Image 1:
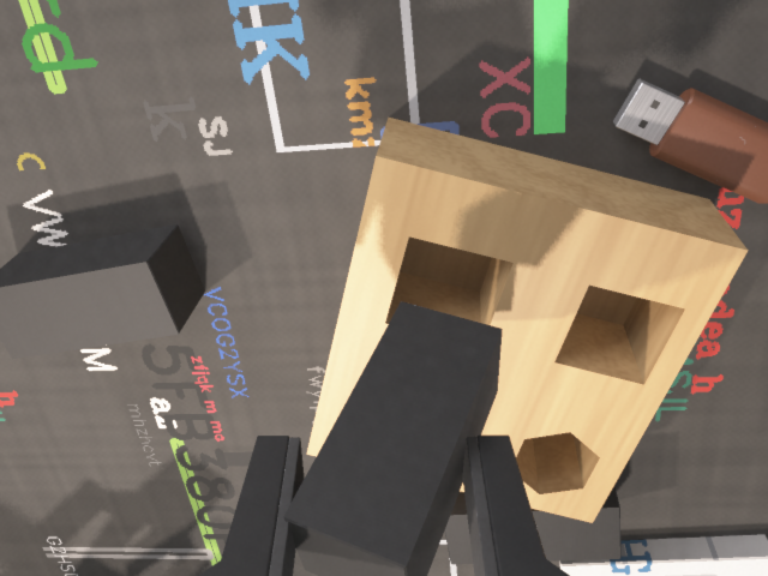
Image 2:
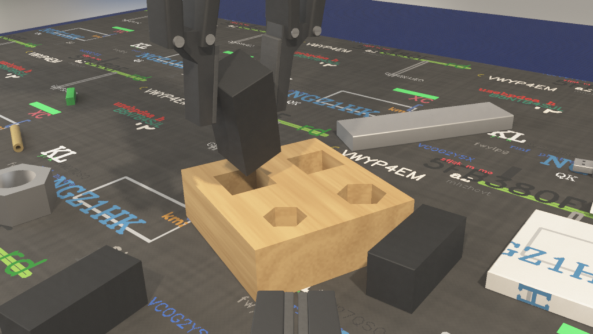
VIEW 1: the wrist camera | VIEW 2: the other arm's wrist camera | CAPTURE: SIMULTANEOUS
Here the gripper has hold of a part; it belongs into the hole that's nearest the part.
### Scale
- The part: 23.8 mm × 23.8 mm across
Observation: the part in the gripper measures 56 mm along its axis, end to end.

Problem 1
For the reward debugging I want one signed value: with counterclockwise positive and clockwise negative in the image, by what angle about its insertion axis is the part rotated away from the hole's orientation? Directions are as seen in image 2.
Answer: 12.8°
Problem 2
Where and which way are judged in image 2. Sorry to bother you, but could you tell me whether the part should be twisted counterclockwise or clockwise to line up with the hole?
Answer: Clockwise
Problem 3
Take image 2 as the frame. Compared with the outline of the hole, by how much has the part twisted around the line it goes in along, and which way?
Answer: Anticlockwise, 12.8°.
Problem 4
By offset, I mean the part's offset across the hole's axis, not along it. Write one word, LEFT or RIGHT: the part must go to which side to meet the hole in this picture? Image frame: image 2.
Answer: LEFT
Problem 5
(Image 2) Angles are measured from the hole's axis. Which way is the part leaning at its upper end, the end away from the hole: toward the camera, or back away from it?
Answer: Toward the camera
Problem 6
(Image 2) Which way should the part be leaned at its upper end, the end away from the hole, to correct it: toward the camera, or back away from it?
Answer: Back away from it
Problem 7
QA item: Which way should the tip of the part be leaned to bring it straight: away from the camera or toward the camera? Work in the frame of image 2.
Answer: The tip should be leaned 24.5° toward the camera.
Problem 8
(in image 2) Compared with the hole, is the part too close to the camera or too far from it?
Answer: Too close
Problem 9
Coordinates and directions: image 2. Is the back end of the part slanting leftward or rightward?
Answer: It slants leftward.
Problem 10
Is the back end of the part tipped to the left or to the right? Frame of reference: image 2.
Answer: left
